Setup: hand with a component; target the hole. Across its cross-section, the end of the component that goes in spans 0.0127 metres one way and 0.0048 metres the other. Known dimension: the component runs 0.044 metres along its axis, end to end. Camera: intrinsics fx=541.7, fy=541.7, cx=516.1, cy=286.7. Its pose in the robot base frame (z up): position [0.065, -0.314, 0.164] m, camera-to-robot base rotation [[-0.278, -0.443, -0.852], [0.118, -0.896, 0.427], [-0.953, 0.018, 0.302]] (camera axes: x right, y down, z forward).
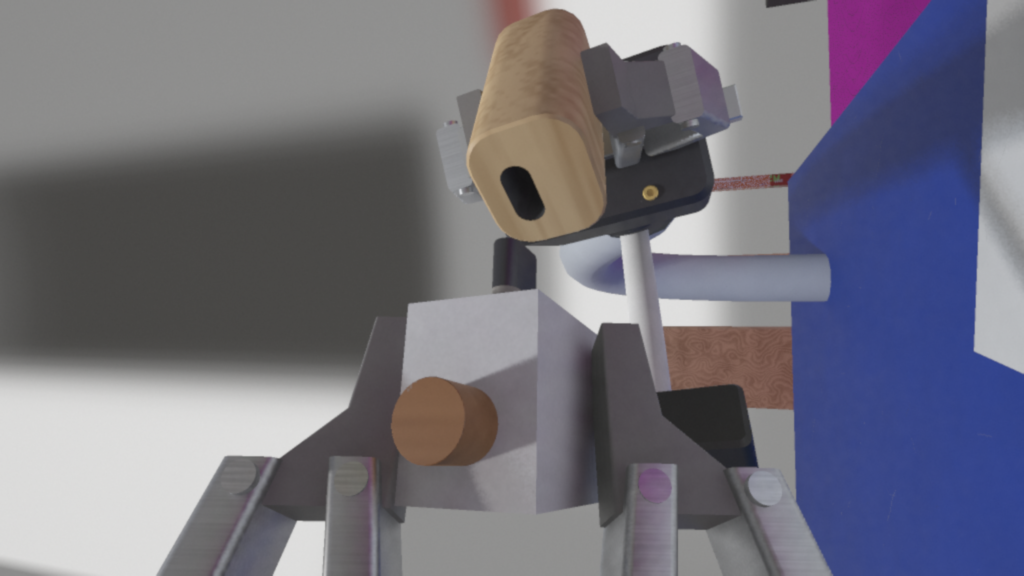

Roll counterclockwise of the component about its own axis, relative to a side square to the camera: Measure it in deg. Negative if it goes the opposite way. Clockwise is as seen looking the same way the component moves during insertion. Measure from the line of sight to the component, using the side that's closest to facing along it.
25
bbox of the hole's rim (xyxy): [499, 166, 545, 220]
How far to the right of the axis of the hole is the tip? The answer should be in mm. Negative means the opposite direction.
-0.1
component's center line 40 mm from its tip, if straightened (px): (492, 447)
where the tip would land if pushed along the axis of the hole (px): (522, 193)
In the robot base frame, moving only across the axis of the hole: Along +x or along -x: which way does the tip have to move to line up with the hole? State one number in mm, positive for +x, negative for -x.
-0.2
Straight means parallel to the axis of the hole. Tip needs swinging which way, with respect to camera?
Away from the camera.
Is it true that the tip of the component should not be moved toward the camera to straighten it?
Yes
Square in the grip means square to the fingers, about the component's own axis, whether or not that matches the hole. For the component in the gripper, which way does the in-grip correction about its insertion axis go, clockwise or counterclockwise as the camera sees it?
clockwise
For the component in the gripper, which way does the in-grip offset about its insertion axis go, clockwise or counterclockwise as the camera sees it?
counterclockwise
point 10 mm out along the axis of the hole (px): (519, 225)
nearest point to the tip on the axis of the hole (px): (516, 250)
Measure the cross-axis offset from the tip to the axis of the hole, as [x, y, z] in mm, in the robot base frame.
[-0.2, -0.1, 0.0]
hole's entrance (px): (523, 194)
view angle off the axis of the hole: 37°
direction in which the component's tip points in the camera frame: [0.02, -0.95, 0.31]
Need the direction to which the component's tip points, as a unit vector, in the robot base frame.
[0.15, 0.99, 0.06]
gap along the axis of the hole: 17.4 mm
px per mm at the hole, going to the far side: 3.9
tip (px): (516, 249)
